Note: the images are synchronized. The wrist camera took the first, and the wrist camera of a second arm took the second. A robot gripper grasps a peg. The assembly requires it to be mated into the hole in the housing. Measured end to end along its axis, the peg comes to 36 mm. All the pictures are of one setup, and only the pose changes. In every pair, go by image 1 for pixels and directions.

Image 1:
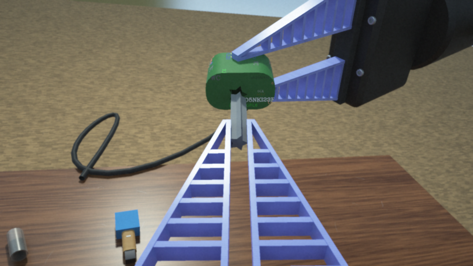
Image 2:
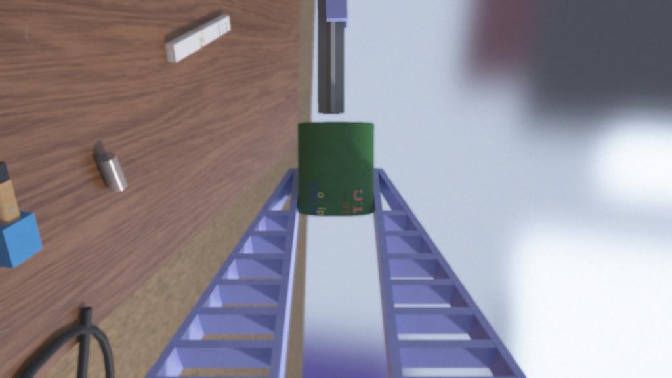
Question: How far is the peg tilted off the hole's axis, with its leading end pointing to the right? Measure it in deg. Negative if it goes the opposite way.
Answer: 0
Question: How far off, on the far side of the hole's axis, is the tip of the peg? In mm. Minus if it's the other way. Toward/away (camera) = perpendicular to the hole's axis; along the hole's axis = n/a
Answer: 0.0
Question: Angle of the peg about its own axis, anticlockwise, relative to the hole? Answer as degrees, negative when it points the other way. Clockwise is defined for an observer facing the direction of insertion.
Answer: 0
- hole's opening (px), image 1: [237, 94]

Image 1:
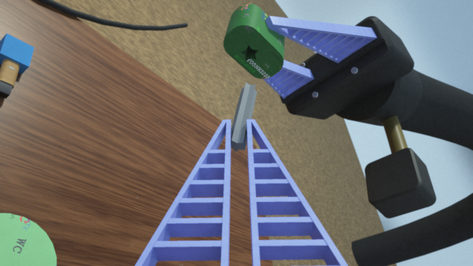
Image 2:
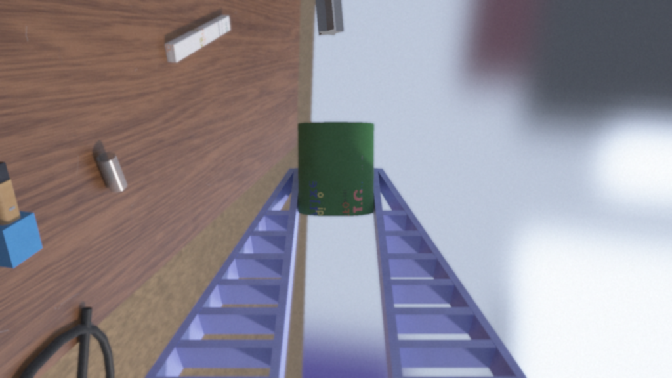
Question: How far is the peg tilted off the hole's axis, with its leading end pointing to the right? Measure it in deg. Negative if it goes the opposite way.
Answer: 3
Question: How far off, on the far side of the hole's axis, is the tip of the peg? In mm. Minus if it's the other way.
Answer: 2.4
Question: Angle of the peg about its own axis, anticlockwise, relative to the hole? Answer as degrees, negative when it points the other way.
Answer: 18
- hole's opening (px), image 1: [249, 53]

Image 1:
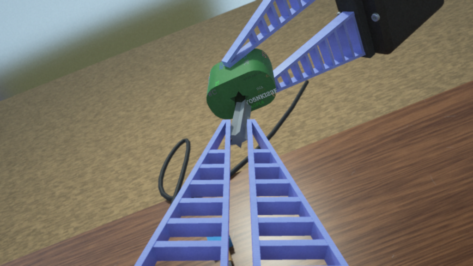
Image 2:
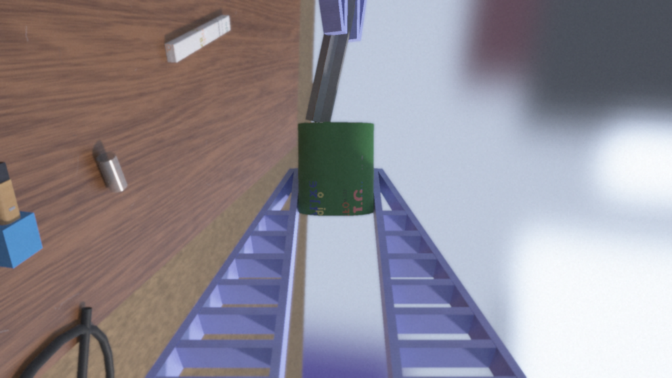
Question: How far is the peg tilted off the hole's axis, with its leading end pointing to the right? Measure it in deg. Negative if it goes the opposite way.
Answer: 5
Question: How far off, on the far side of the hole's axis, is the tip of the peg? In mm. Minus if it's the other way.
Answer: 3.3
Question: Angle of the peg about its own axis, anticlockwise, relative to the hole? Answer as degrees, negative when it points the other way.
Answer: -23
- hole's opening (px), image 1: [239, 99]

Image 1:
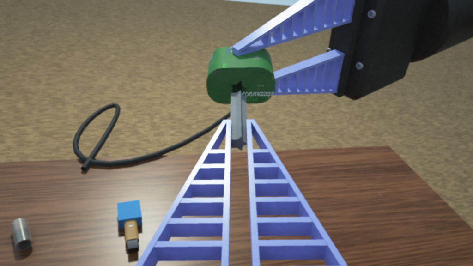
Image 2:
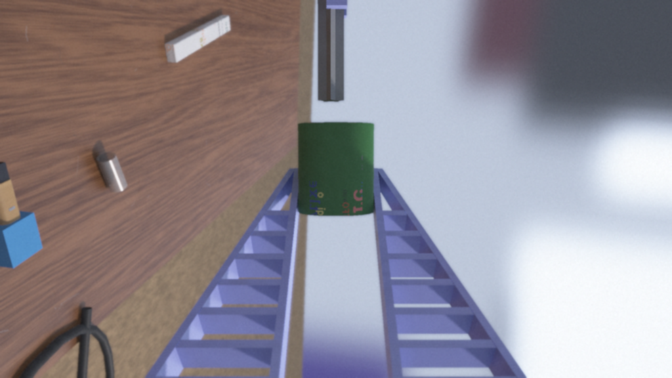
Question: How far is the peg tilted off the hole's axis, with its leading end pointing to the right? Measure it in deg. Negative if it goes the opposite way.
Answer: 0
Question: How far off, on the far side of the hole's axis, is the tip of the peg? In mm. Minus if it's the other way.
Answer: 0.0
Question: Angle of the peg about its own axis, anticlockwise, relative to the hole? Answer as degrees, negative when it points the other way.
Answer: 0
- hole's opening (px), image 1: [237, 89]

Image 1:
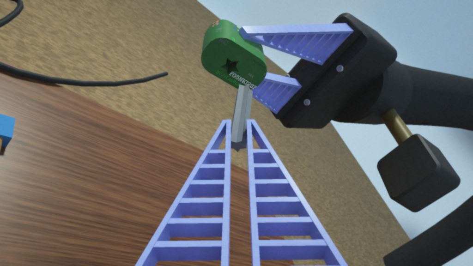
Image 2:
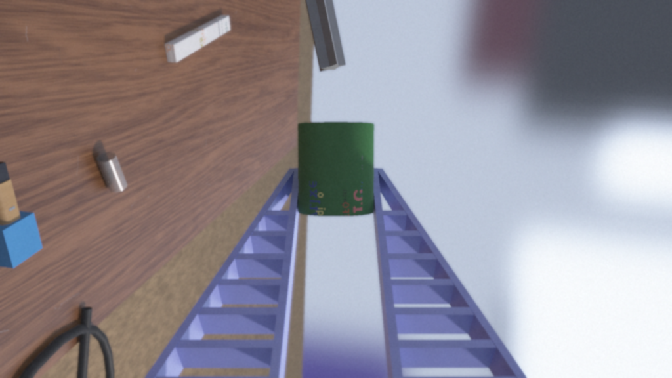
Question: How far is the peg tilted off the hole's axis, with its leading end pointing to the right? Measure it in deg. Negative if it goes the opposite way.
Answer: 8
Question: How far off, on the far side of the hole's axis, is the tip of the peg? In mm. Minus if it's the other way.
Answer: 4.6
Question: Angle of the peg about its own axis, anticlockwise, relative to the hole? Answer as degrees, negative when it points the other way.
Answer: 22
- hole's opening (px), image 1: [230, 66]
